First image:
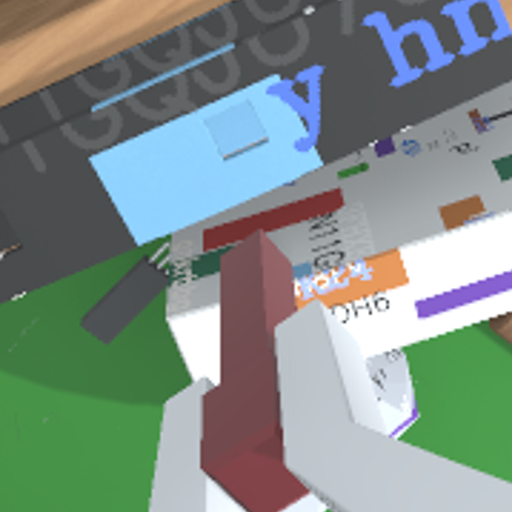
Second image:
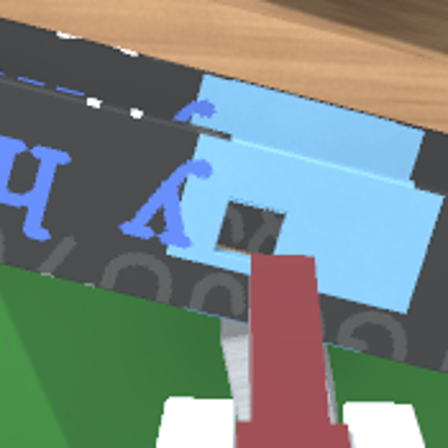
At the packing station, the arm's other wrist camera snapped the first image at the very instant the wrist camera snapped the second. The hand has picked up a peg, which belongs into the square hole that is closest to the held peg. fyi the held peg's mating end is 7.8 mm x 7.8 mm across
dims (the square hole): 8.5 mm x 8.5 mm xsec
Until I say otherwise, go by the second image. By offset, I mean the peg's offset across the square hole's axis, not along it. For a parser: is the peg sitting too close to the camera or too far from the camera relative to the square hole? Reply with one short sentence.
It is too close to the camera.
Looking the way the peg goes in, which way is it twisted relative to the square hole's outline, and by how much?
Counterclockwise, 13°
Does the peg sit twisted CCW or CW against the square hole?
It sits twisted 13° CCW.
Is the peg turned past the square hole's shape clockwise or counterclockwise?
counterclockwise
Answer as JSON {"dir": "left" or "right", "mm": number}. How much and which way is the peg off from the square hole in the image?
{"dir": "right", "mm": 4}
